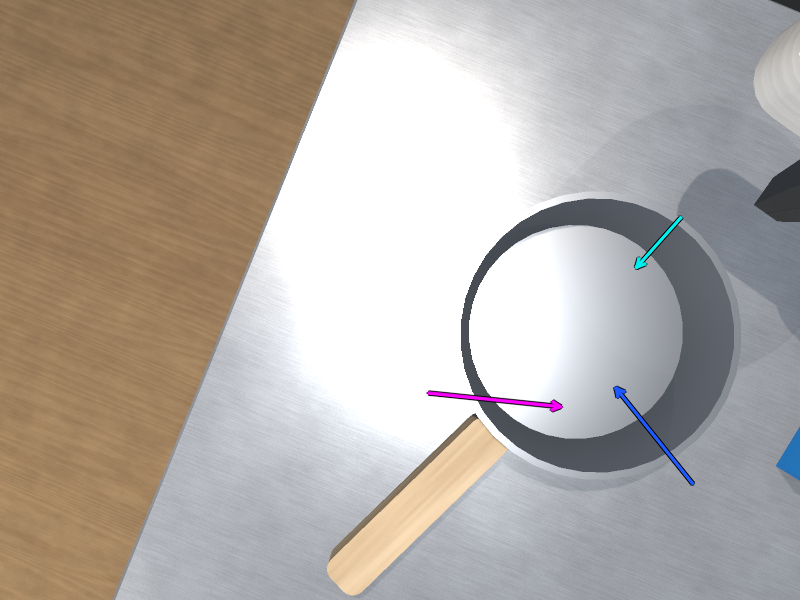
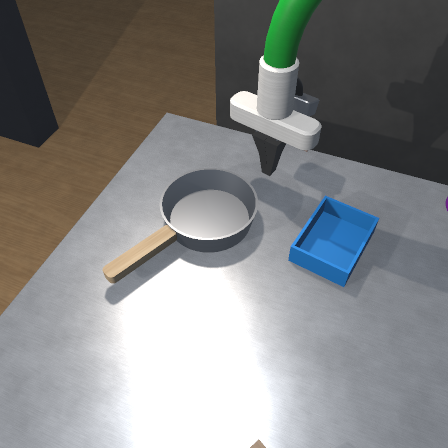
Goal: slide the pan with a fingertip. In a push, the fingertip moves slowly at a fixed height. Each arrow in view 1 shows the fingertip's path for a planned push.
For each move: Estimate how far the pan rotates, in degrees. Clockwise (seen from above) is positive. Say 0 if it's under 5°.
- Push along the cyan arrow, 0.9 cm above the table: 0
